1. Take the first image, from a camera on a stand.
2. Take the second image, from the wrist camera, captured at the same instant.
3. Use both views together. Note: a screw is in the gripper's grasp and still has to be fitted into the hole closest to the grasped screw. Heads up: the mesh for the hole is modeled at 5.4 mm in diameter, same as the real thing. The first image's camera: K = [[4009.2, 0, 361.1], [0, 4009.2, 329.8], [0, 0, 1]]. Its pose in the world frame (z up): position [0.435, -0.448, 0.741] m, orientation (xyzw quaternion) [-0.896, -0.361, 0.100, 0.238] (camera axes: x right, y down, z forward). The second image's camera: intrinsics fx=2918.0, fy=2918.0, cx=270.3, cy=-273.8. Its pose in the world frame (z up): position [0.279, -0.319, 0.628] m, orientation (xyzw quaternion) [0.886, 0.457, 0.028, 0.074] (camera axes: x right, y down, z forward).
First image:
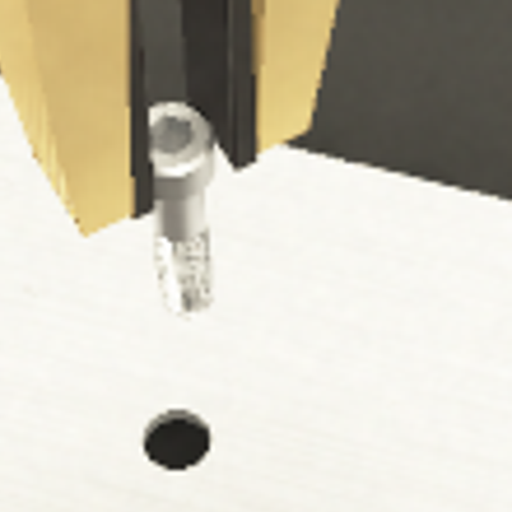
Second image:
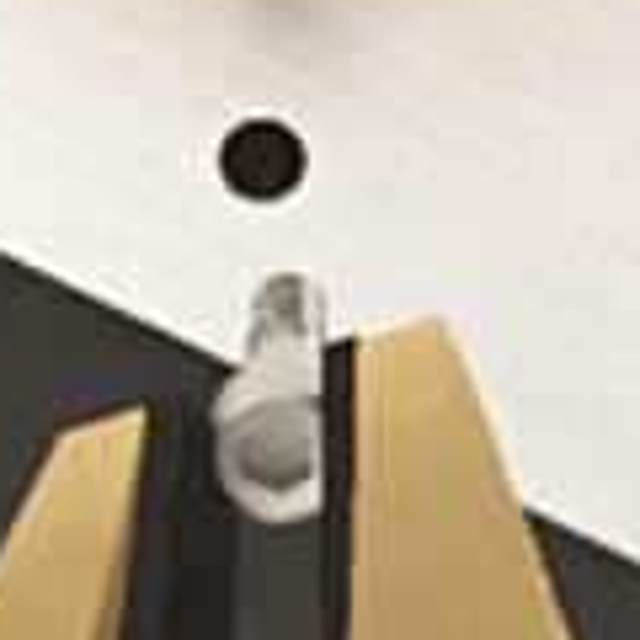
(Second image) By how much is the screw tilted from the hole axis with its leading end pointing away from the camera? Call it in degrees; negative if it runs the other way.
2.2

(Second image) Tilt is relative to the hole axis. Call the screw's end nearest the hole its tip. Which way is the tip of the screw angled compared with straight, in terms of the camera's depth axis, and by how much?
Away from the camera, 2.2°

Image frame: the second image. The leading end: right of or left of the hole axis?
right

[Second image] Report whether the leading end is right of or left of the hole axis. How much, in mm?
1.8 mm right

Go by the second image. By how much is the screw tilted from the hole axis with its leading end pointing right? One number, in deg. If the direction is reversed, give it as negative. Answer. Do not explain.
0.5

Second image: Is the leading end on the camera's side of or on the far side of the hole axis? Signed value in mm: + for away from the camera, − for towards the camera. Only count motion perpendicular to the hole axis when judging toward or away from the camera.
0.5
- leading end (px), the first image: x=187, y=296
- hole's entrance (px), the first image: x=176, y=439
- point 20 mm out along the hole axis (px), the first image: x=164, y=311
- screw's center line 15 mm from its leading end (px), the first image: x=175, y=182
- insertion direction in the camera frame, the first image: [0.01, 0.50, 0.87]
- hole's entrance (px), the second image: x=262, y=161
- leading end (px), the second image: x=288, y=307
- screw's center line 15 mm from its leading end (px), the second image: x=281, y=410
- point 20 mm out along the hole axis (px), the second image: x=253, y=279
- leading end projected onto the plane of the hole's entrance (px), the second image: x=293, y=170
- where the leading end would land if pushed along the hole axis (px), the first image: x=200, y=442

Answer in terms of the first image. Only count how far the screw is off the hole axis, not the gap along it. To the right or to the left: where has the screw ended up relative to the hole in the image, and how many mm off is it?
To the right, 1.8 mm

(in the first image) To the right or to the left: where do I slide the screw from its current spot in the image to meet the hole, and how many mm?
To the left, 1.8 mm
